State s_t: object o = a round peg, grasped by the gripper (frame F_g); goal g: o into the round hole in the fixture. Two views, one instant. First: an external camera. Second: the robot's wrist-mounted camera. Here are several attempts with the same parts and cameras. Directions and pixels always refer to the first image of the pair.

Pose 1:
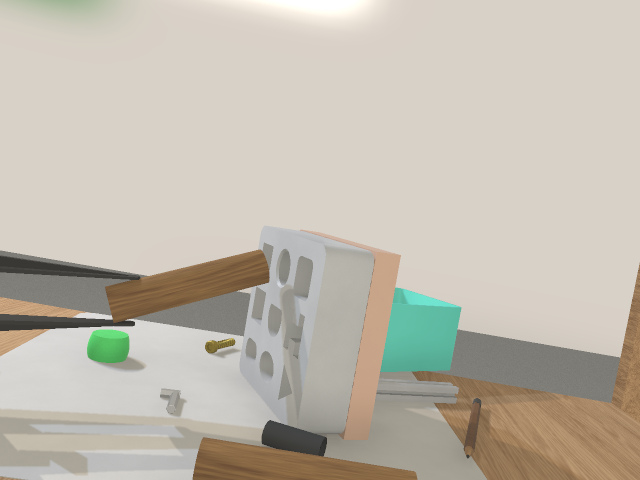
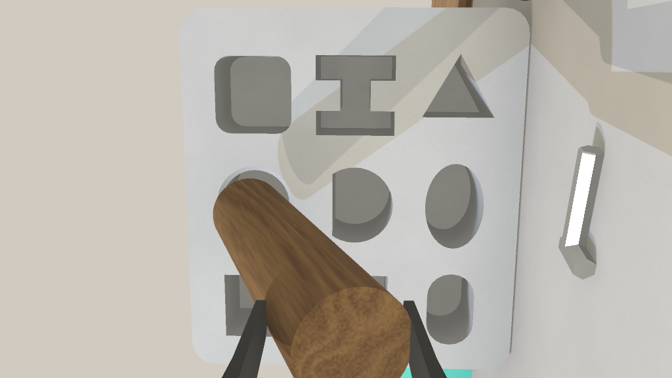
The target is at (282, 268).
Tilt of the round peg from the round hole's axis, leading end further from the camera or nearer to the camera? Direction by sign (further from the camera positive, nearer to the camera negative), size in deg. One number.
-4
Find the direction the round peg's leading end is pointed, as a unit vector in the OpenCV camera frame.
[0.91, -0.22, 0.34]

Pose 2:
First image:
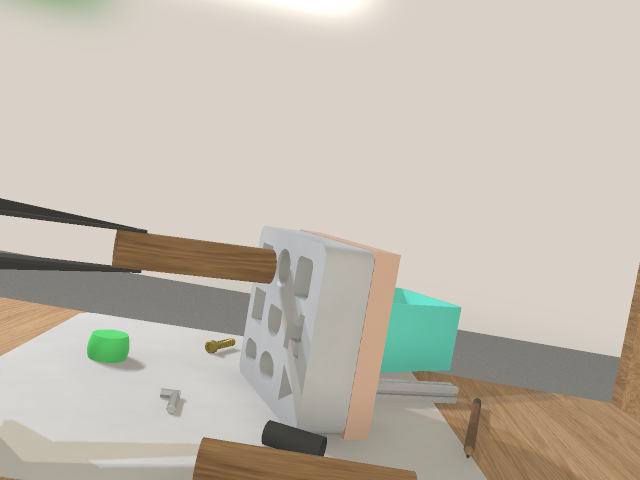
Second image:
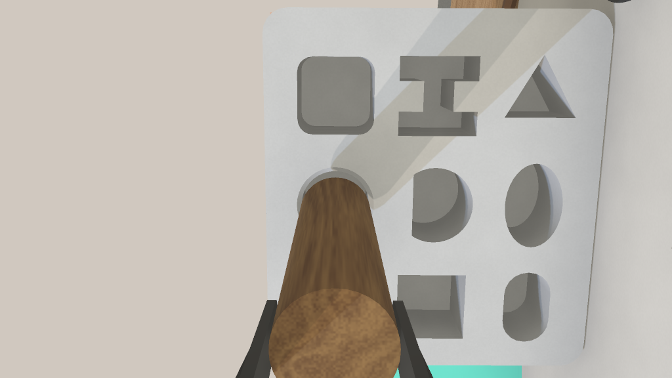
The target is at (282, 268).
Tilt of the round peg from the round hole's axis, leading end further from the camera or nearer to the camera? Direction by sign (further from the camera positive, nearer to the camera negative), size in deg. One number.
0
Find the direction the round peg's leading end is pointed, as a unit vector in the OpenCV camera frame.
[0.91, 0.13, 0.40]

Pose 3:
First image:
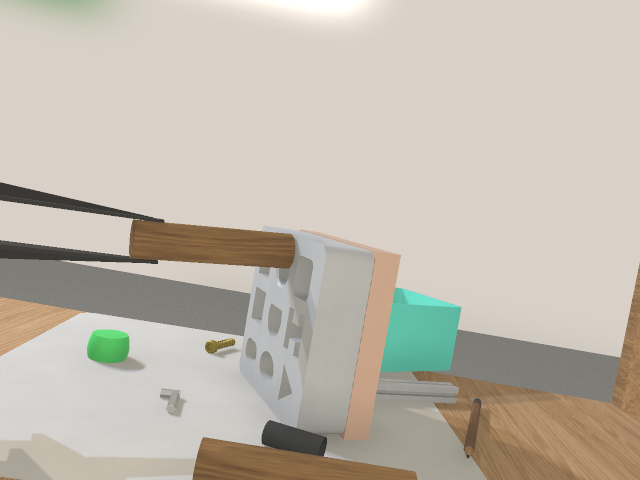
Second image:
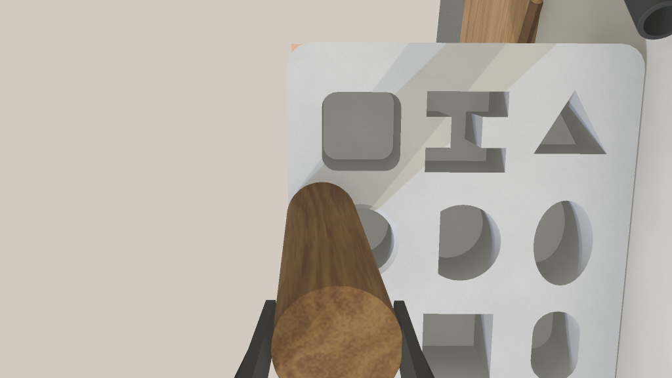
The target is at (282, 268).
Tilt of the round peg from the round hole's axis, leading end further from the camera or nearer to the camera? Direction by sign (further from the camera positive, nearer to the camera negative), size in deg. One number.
0
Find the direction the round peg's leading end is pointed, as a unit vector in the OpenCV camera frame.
[0.91, 0.08, 0.40]

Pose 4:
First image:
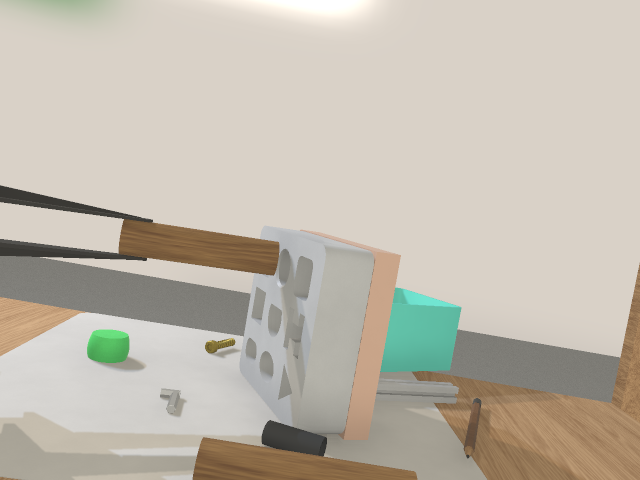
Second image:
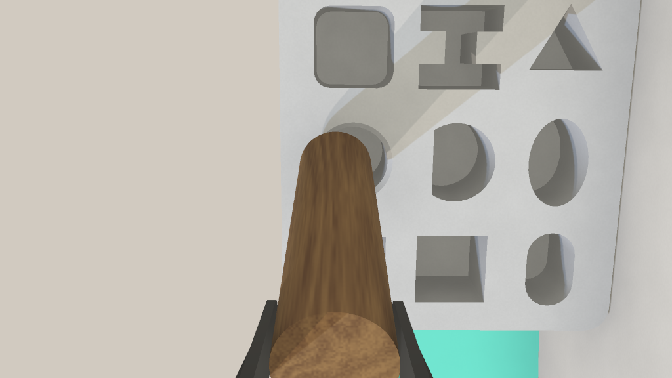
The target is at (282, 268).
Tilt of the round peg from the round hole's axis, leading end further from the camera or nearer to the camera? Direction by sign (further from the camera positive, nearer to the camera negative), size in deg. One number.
-11
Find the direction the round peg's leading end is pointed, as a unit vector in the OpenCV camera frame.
[0.96, 0.15, 0.22]

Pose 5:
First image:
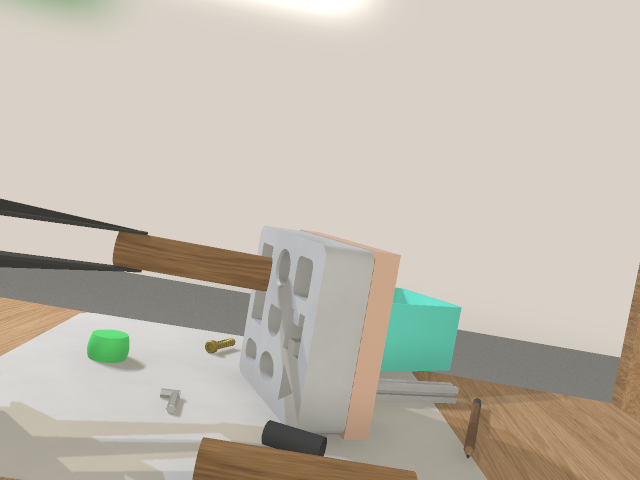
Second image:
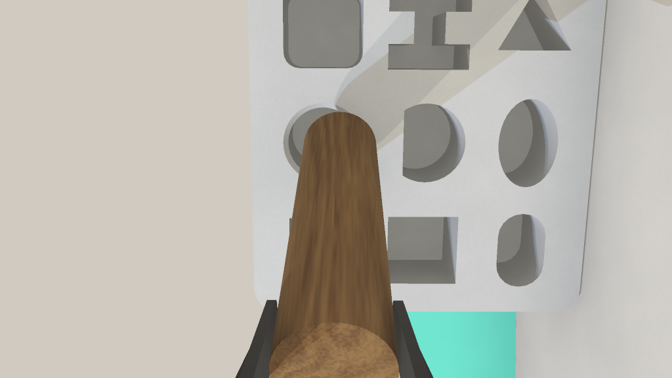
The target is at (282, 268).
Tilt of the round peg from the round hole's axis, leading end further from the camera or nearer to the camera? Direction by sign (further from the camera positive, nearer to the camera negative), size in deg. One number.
-15
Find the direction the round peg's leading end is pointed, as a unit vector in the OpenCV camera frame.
[0.97, 0.18, 0.14]
